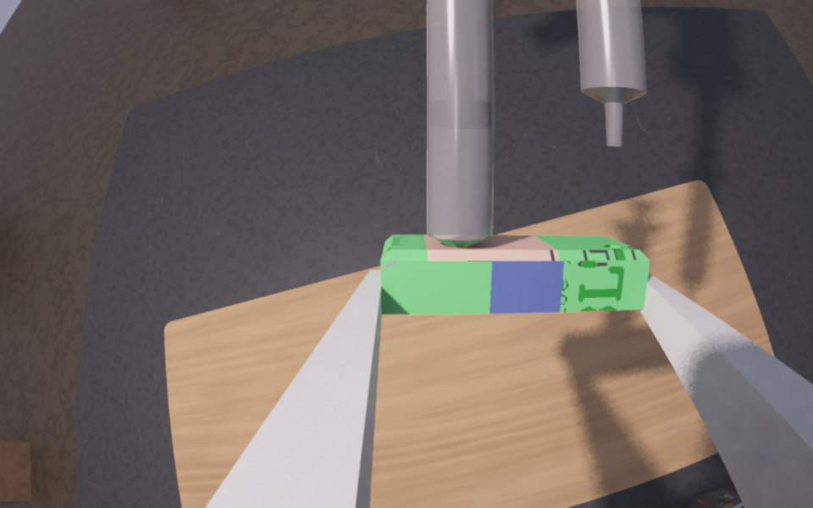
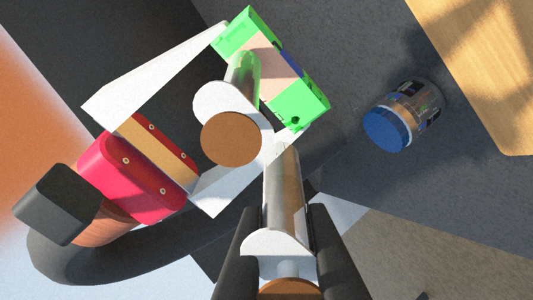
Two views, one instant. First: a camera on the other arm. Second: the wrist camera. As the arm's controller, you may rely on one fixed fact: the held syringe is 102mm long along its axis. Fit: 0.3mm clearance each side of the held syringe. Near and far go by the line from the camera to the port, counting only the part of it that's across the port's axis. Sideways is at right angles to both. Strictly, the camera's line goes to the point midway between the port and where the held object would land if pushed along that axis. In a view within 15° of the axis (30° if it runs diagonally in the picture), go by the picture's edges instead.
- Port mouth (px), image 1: (613, 246)
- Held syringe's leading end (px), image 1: (614, 146)
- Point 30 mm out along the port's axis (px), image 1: (618, 140)
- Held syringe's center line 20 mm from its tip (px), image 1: (612, 70)
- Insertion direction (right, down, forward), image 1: [0.00, 0.98, 0.20]
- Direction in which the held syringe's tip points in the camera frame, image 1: [0.01, 0.98, 0.20]
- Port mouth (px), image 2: (295, 120)
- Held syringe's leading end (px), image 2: (280, 144)
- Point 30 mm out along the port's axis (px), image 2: (299, 143)
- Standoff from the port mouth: 28 mm
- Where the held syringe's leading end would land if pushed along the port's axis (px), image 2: (279, 122)
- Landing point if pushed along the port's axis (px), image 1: (609, 252)

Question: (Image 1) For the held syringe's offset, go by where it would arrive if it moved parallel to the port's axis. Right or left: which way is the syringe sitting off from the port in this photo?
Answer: left

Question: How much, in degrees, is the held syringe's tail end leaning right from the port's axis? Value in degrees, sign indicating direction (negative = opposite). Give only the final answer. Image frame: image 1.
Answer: -0.9

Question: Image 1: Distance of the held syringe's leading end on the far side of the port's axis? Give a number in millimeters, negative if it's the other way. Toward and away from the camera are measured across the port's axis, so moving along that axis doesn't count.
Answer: -10

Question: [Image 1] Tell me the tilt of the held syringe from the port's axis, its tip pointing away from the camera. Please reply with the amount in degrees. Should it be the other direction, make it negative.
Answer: 0.0

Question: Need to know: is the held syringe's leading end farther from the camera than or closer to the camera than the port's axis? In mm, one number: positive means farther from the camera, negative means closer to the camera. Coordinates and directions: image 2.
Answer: 0
